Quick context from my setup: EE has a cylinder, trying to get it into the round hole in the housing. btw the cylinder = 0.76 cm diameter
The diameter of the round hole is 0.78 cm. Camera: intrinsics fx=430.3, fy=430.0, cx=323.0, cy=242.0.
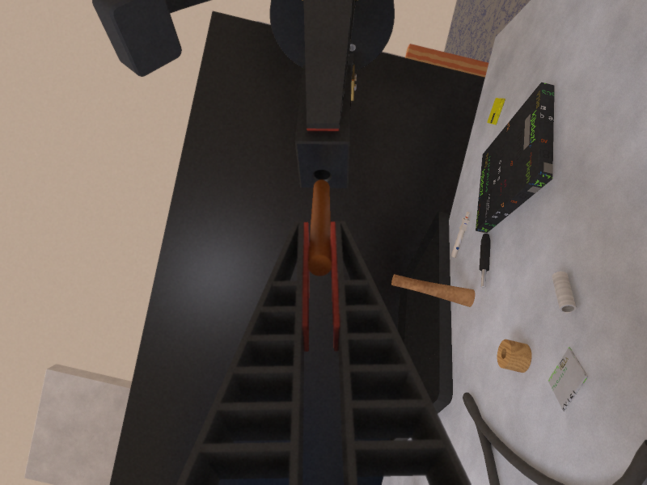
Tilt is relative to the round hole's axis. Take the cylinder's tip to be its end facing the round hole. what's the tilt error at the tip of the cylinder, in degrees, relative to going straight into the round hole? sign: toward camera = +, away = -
-32.0°
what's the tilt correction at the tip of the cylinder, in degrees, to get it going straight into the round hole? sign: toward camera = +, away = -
+32.0°
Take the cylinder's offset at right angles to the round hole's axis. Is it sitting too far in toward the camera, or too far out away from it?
Too far in toward the camera
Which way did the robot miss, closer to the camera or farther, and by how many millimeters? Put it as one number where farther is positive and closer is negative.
-3.0 mm
